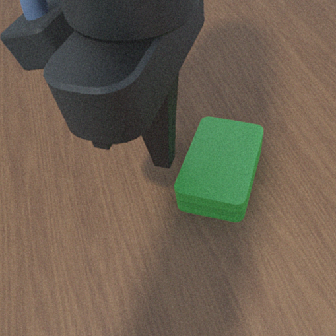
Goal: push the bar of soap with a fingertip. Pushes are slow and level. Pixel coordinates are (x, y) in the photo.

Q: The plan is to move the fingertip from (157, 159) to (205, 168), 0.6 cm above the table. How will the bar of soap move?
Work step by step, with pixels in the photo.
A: In the photo, it goes mostly right.
The center of mass is at (221, 166). Projected to the push's height, it's at (221, 171).
The push's line passes through the center of mass.
Pushing right, through the center of mass, slides it with almost no turn.
Answer: It slides along with almost no turn.
